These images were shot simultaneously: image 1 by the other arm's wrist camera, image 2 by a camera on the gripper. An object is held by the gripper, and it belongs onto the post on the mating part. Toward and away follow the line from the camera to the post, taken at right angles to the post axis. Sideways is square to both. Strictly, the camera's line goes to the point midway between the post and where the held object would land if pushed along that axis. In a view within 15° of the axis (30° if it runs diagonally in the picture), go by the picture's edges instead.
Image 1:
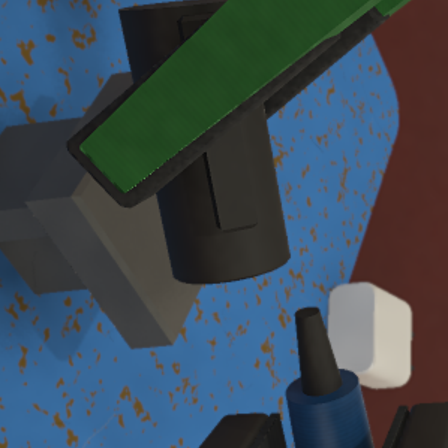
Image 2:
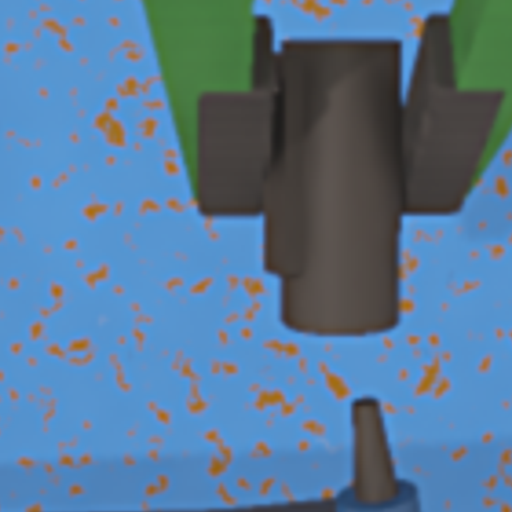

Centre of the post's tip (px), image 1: (307, 312)
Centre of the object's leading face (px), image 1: (233, 267)
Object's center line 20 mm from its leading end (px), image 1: (201, 101)
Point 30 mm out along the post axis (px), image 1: (258, 73)
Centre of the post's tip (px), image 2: (365, 401)
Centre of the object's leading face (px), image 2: (340, 322)
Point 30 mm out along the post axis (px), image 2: (330, 124)
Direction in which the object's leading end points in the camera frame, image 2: [0.00, 0.99, 0.14]
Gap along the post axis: 7.0 mm
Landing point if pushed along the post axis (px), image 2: (348, 383)
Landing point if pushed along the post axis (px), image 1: (244, 319)
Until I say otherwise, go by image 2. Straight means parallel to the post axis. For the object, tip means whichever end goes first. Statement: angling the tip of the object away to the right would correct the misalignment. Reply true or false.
true
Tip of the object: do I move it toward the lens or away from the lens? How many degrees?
Away from the lens, 2°
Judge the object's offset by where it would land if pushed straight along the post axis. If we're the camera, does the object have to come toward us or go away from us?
toward us
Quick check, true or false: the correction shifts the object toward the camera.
True
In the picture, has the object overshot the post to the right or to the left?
It has overshot to the left.
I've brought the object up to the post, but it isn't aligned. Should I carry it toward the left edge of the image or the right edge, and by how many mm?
The right edge, 1.6 mm
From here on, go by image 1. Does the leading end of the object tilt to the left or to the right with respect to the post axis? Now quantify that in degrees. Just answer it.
2° left
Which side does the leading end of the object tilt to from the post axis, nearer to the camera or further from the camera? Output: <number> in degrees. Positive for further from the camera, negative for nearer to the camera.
-7
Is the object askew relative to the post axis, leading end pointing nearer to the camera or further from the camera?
Nearer
